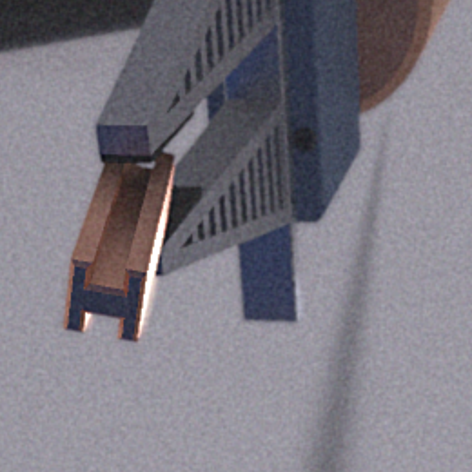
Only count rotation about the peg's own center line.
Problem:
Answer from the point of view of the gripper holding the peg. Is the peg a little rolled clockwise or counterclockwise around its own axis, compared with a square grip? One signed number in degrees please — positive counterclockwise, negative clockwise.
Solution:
+13
